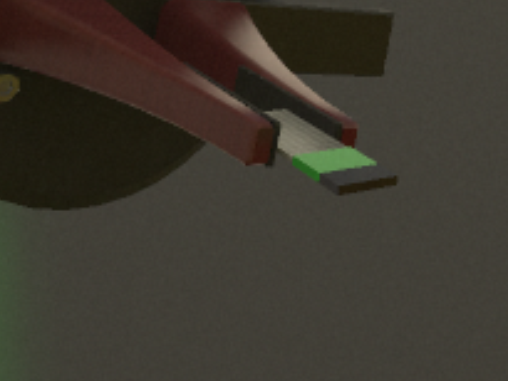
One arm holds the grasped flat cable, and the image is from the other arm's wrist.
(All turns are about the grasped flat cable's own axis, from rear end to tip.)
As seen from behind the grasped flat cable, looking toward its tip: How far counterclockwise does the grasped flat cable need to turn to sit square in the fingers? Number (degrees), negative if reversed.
7
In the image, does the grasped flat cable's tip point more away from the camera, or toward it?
Toward
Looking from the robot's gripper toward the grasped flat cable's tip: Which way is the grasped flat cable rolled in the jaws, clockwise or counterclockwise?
Clockwise
